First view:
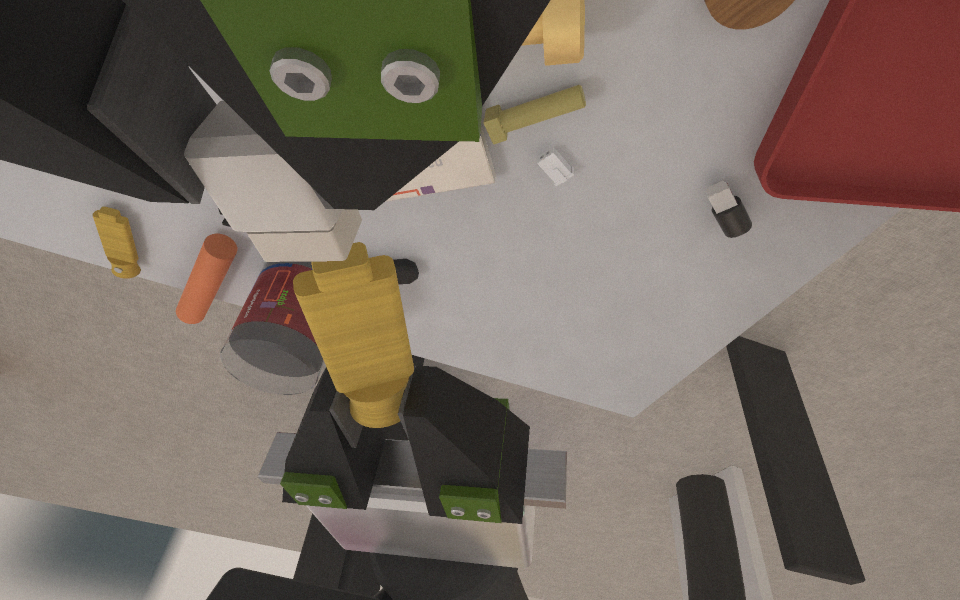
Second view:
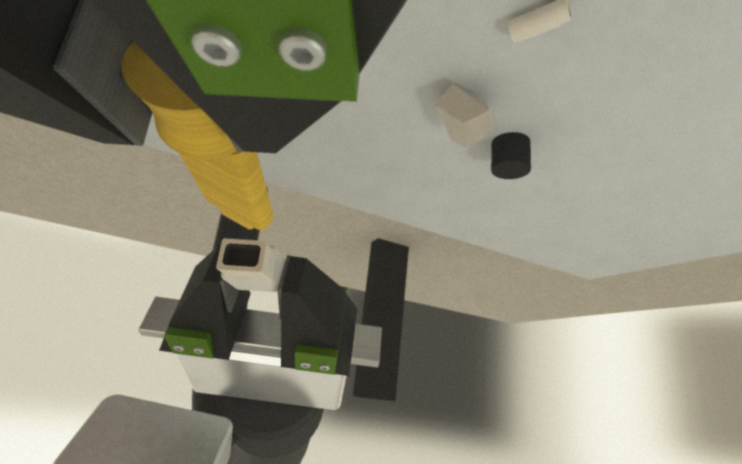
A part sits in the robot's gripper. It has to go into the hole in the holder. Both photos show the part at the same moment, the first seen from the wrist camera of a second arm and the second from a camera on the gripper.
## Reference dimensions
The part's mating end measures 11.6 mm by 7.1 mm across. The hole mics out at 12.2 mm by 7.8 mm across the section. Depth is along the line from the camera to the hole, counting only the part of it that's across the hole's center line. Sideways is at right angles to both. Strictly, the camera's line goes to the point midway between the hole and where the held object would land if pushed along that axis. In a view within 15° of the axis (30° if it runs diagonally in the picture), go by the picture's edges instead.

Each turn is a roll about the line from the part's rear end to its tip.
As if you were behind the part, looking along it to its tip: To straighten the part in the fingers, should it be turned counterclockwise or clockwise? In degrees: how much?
Counterclockwise, 24°
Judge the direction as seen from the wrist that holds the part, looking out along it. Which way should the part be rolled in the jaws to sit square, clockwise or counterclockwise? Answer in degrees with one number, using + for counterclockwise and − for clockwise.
24
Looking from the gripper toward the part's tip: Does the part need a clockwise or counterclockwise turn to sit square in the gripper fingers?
Counterclockwise
